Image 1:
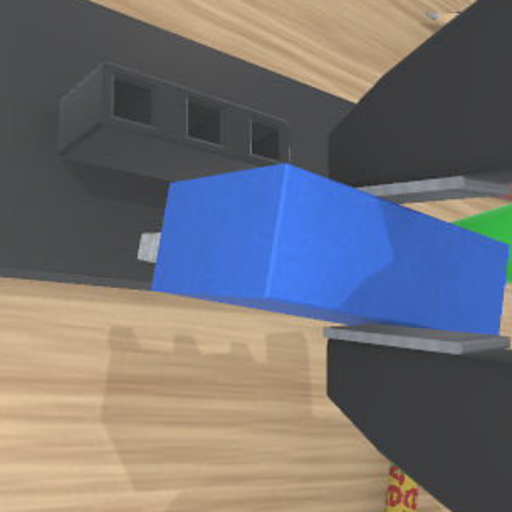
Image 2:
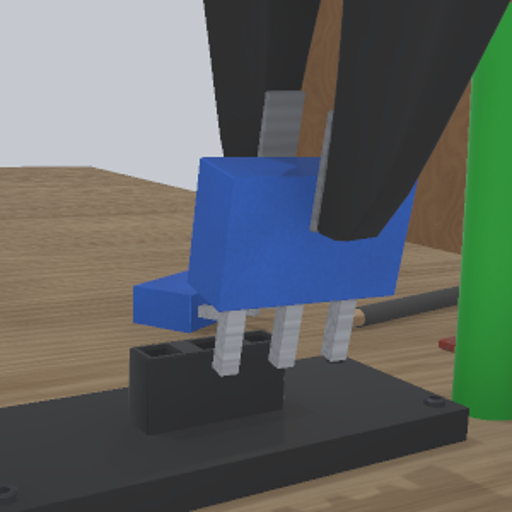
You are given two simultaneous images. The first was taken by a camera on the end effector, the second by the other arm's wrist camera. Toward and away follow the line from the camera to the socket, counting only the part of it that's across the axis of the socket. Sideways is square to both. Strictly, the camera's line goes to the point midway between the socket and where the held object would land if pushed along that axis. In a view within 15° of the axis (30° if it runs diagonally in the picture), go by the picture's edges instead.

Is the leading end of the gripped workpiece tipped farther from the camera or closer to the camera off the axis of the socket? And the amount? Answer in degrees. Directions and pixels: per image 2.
Farther, 9°
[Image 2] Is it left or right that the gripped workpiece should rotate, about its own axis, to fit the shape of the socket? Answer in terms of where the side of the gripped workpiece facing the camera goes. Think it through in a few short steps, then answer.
Across its leading end, its midline runs from (216, 371) to (340, 355)
Matched to the socket, that would run from (219, 374) to (337, 353)
So it's rolled about 4° left
Final answer: Right
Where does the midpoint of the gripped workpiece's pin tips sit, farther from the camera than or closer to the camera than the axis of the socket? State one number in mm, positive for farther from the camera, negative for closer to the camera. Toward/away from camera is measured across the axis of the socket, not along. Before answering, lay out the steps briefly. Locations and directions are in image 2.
Image 2: leading end at (280, 363), socket at (209, 343)
Image 1: leading end at (224, 265), socket at (206, 122)
Let g be the gap along the axis, d the offset away from image 2's camera, and s the offset to the right in image 2
s ≈ 14.5 mm
In image 2 it looks -3.5 mm out along the axis: 0.96 g + 0.28 d - 0.01 s = -3.5
In image 1 it looks -9.4 mm out along the axis: 0.63 g + 0.75 d + 0.23 s = -9.4
Solving: g = 1.9 mm, d = -18.6 mm
Final answer: -18.6
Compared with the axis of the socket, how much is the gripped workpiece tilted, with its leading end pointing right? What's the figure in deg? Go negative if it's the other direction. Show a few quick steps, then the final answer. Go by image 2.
Leading end at (280, 363)
30 mm back along its center line: (304, 213)
If it were straight, that would be at (288, 207)
The difference has a component of 14.9 px right
At about 5.54 px/mm, that's 14.9 / 5.54 = 2.7 mm
Its back end leans asin(2.7 / 30) = 5° that way, so its leading end points left
Final answer: -5
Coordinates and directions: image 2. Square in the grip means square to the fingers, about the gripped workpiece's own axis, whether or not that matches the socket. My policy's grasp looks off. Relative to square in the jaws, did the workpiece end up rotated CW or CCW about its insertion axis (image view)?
CW
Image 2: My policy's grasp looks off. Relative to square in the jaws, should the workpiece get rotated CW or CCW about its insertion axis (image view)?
CCW
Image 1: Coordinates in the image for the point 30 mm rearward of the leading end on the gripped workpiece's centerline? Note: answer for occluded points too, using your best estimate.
(357, 266)
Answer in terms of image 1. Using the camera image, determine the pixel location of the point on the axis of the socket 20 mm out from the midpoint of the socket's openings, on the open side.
(284, 75)
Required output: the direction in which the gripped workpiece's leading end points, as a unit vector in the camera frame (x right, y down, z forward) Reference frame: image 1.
[-0.69, -0.02, 0.73]
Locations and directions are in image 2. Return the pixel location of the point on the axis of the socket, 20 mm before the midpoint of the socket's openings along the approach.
(212, 251)
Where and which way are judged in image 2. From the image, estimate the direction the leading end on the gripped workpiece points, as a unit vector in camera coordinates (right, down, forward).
[-0.11, 0.92, 0.37]
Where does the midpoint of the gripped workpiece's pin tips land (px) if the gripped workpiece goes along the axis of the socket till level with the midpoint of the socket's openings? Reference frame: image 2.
(280, 373)
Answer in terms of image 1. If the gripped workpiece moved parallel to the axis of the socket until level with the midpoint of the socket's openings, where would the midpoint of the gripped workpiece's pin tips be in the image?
(217, 267)
